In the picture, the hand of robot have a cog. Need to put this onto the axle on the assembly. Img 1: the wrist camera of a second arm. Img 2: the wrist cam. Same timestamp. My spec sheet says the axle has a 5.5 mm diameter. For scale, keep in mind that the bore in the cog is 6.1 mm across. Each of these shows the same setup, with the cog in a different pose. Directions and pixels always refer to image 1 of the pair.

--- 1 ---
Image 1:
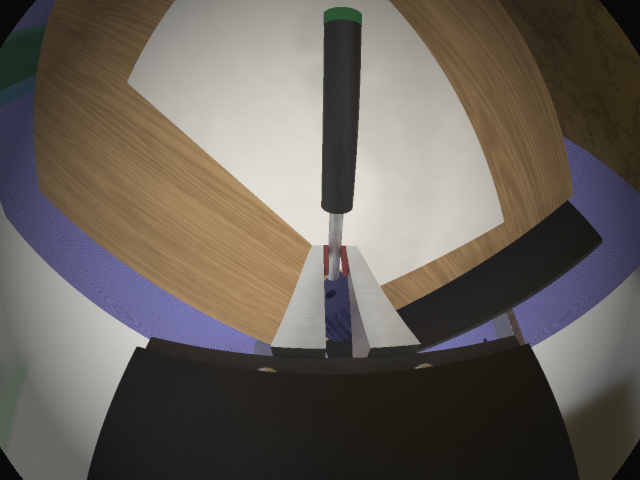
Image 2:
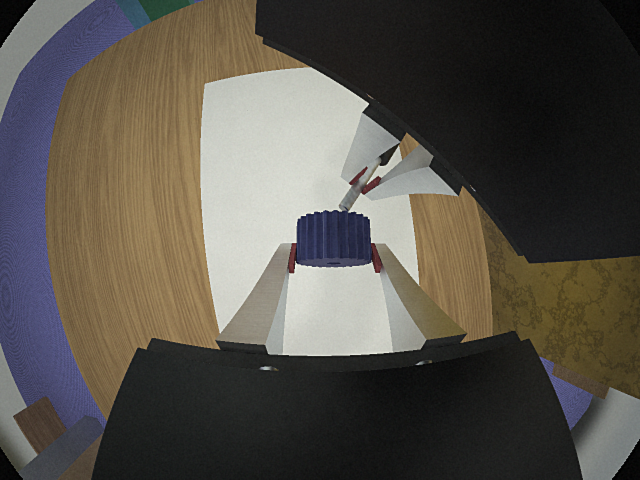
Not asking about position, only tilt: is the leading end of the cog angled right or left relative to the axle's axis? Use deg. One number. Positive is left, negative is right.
33
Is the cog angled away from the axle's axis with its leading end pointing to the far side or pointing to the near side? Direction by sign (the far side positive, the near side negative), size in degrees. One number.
4
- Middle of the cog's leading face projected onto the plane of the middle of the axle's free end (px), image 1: [331, 280]
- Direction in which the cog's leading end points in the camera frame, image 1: [-0.52, -0.76, -0.38]

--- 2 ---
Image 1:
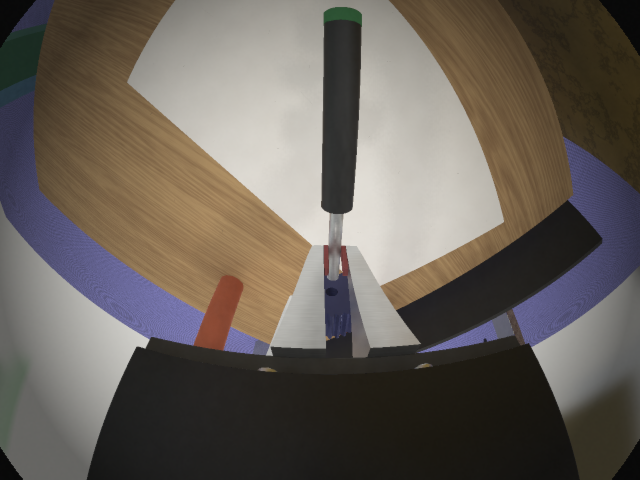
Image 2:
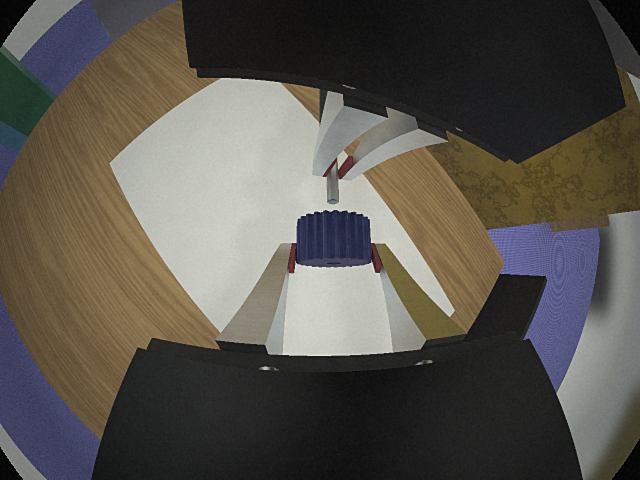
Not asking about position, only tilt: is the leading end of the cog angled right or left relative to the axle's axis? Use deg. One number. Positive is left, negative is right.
0
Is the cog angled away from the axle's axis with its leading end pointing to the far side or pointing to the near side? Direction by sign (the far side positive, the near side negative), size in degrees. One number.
0
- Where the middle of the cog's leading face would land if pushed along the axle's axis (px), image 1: [332, 277]
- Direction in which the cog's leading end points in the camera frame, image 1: [0.01, -0.83, -0.56]

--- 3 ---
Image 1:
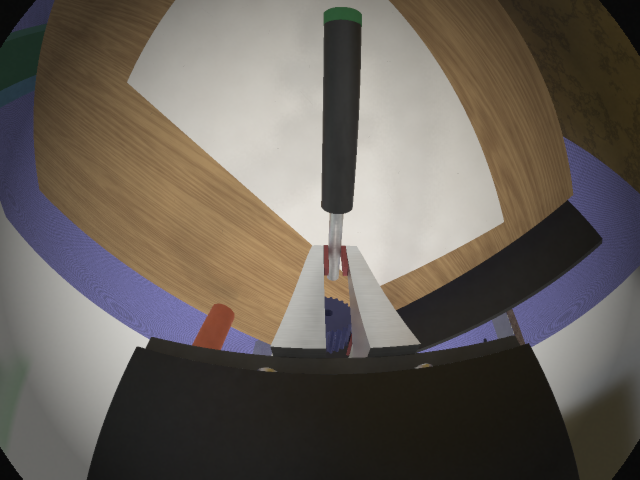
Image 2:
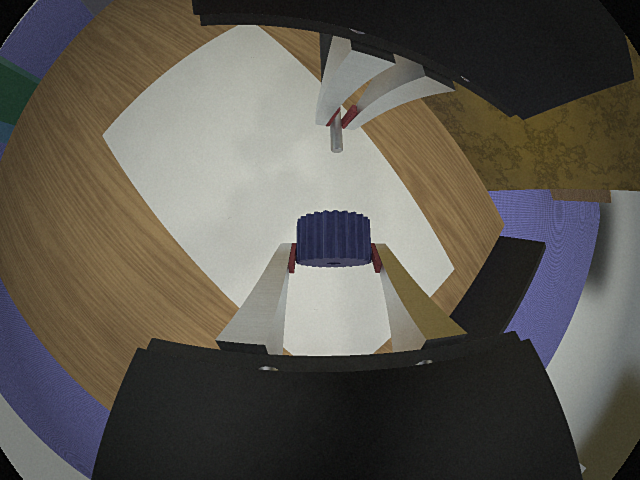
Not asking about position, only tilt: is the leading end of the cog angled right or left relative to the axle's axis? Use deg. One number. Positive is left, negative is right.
-3
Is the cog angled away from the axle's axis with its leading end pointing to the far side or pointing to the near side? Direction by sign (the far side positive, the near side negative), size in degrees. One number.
10
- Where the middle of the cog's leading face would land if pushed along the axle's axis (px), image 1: [330, 270]
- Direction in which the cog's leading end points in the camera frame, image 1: [0.08, -0.91, -0.41]

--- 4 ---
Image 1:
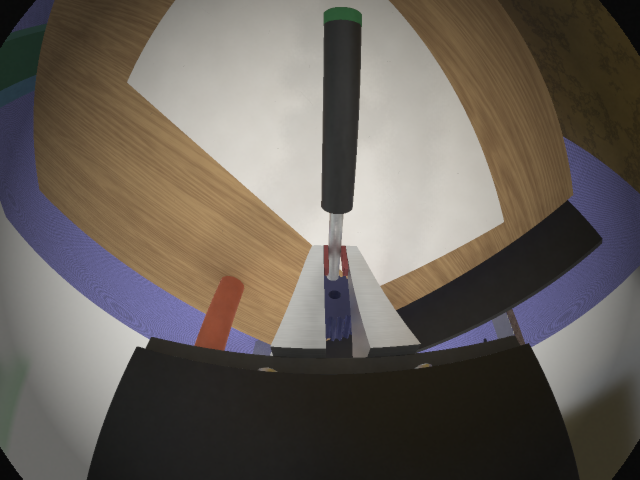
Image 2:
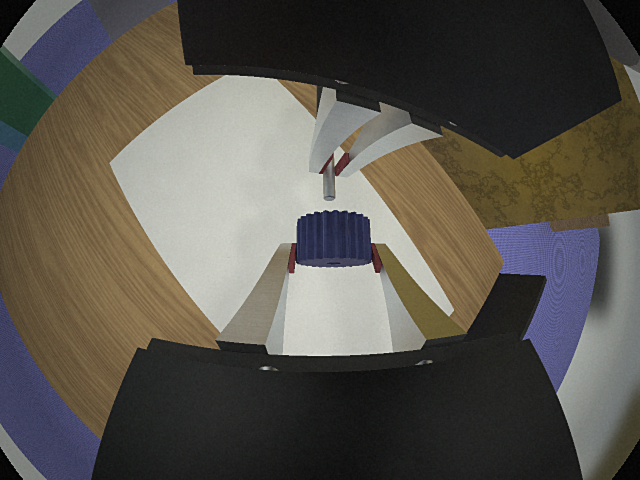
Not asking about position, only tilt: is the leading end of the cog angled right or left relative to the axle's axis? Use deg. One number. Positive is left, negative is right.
0
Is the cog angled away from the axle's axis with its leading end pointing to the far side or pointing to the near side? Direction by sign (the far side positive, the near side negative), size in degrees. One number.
0
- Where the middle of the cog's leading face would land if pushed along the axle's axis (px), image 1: [336, 278]
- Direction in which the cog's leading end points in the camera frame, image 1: [0.01, -0.83, -0.56]
